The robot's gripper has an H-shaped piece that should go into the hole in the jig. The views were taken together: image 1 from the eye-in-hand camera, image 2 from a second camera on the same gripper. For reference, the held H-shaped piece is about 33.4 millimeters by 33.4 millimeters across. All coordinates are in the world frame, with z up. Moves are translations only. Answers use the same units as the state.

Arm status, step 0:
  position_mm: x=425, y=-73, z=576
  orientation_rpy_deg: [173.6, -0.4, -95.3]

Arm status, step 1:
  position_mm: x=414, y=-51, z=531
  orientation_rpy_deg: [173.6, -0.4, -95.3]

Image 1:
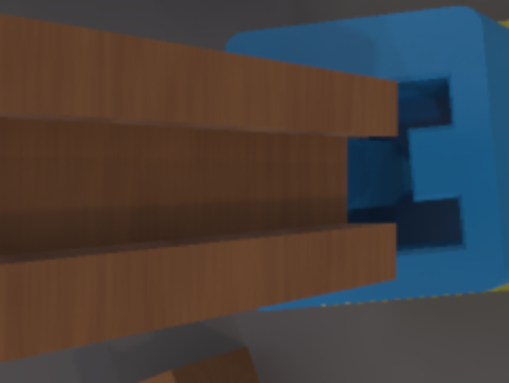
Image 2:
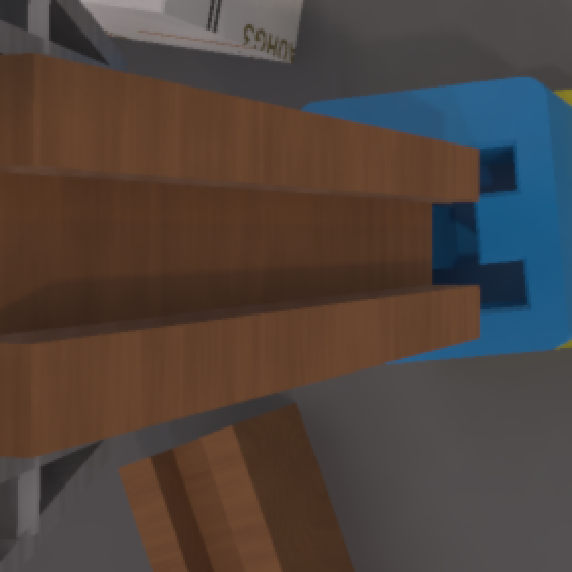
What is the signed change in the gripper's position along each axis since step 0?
x=-11, y=22, z=-45
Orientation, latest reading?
[173.6, -0.4, -95.3]
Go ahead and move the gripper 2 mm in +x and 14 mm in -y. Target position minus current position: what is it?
x=2, y=-14, z=0
